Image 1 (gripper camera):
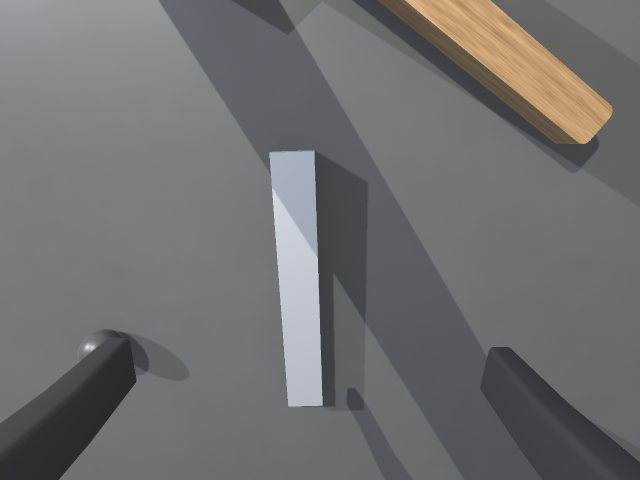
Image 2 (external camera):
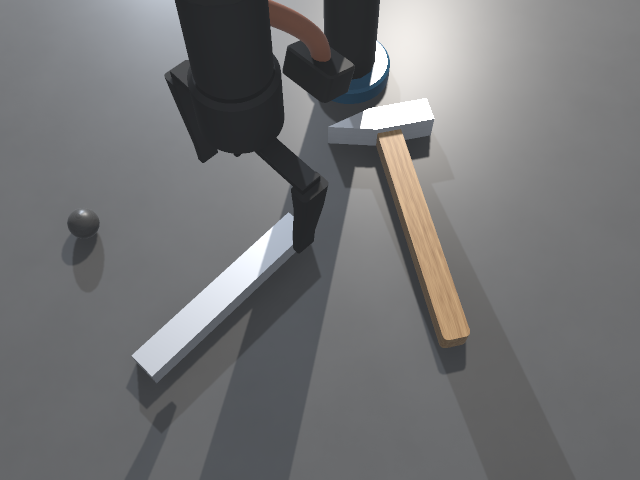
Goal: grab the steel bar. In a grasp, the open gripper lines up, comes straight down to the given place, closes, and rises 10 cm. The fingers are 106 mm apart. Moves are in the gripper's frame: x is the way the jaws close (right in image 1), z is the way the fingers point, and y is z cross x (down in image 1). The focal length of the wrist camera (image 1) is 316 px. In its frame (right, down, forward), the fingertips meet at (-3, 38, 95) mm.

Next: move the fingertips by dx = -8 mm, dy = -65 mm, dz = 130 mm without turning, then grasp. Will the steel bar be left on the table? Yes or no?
Yes
